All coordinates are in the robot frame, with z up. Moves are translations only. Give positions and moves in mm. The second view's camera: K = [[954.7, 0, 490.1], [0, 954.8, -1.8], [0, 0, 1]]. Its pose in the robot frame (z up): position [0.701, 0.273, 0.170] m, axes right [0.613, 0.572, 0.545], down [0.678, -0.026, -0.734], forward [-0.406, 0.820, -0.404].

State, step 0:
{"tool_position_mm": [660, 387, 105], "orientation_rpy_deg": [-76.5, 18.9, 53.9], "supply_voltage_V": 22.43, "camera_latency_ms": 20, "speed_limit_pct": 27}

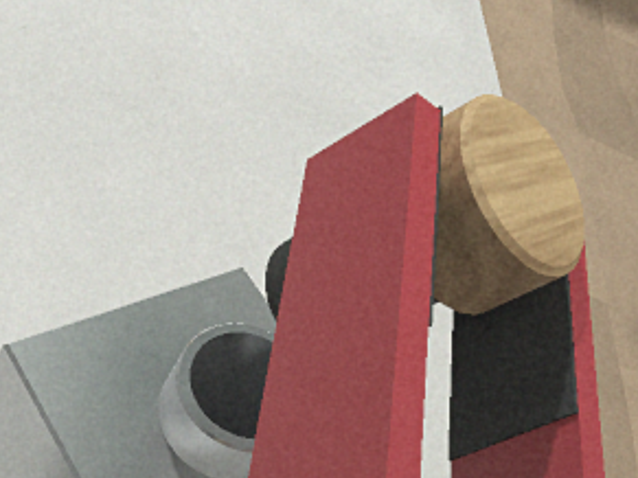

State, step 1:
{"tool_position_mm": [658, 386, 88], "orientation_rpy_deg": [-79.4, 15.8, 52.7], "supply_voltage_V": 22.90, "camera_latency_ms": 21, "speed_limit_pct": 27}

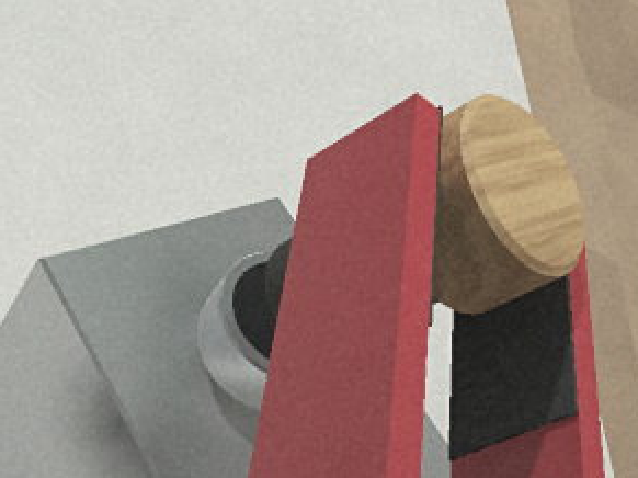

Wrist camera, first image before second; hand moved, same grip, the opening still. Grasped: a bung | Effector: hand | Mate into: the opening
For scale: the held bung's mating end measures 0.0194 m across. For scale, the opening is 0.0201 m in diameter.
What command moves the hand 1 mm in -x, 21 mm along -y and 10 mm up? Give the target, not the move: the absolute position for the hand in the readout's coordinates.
[657, 365, 98]
